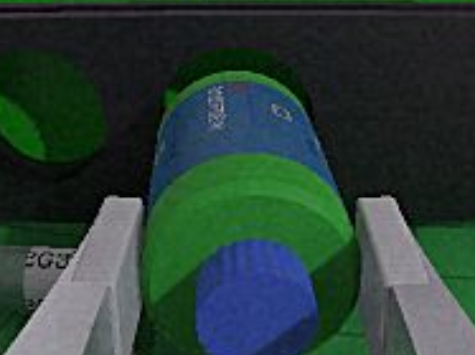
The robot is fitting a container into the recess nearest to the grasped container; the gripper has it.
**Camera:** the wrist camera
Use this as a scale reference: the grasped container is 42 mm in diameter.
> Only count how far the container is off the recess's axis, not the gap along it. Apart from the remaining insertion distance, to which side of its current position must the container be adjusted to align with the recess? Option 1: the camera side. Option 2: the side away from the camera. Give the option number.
1
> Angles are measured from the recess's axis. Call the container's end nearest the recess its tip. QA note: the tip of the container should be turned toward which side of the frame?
Right
